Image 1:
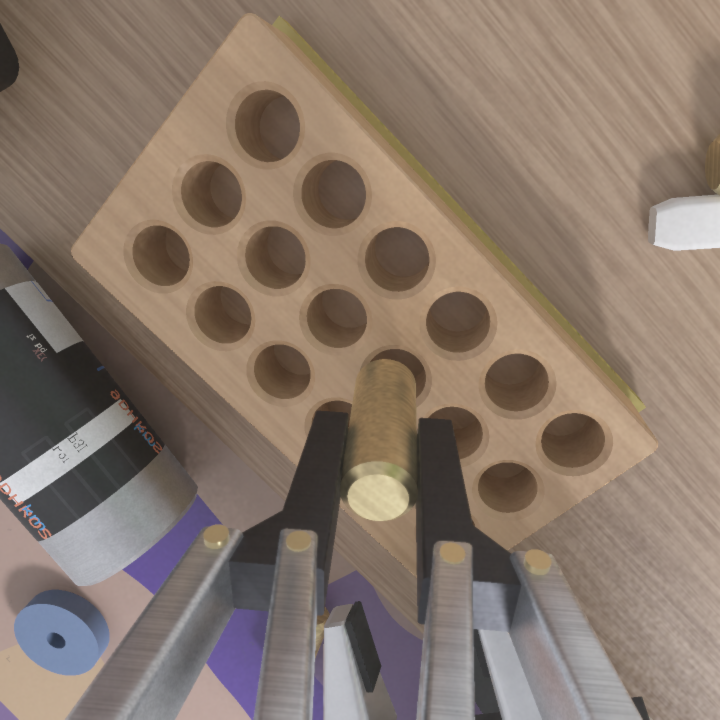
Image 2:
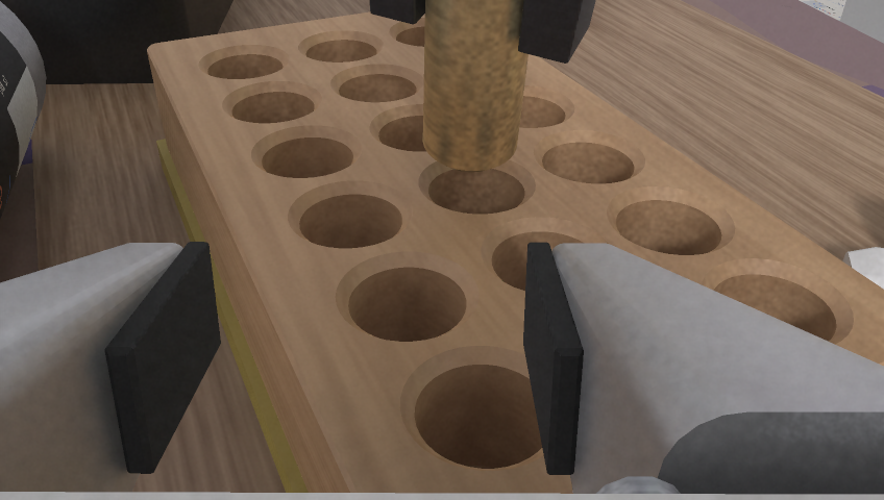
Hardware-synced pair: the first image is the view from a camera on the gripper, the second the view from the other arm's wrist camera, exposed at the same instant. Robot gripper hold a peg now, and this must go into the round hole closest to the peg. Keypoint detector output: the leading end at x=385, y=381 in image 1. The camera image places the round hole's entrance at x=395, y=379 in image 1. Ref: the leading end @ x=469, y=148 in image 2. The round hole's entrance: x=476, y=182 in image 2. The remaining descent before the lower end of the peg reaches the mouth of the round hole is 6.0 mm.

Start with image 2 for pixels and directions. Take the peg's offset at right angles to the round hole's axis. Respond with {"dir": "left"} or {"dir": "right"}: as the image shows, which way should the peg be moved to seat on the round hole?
{"dir": "right"}
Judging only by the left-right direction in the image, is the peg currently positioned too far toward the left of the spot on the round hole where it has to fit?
Yes
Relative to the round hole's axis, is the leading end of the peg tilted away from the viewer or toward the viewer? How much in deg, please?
Away, 11°
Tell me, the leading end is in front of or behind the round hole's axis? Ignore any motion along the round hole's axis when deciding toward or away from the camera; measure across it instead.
Behind
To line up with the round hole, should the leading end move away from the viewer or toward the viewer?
Toward
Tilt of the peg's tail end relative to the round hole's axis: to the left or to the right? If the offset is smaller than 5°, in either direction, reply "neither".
neither
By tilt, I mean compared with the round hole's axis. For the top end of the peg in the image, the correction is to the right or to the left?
left
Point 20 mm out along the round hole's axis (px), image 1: x=387, y=406
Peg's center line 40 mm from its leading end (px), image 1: x=379, y=470
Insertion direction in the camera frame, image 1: [0.16, -0.34, 0.93]
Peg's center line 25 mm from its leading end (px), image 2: x=477, y=30
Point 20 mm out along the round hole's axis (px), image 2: x=481, y=83
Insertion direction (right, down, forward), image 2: [-0.01, 0.82, 0.58]
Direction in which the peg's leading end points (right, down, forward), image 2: [-0.03, 0.69, 0.72]
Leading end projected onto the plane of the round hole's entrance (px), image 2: x=468, y=176
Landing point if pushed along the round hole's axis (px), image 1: x=388, y=374
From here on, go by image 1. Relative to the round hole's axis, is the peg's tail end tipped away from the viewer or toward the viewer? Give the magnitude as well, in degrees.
Away, 8°
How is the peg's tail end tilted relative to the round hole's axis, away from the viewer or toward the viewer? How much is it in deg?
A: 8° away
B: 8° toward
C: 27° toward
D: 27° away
A
